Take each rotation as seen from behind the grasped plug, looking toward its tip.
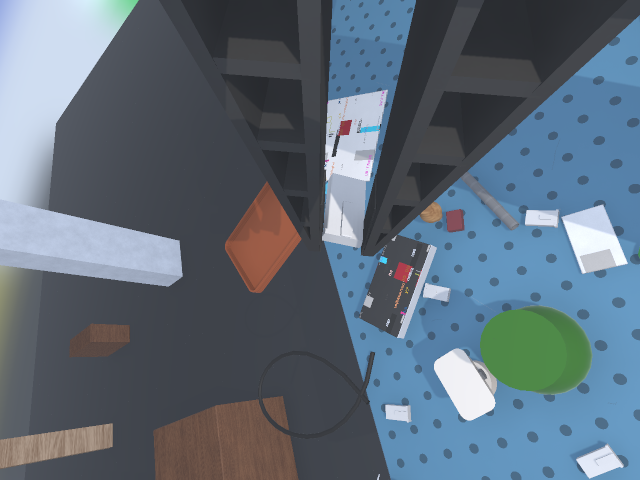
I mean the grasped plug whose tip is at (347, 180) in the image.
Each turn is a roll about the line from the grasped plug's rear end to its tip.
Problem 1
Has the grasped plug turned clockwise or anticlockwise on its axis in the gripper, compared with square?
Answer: Clockwise
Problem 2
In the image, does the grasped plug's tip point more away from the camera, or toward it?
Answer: Away
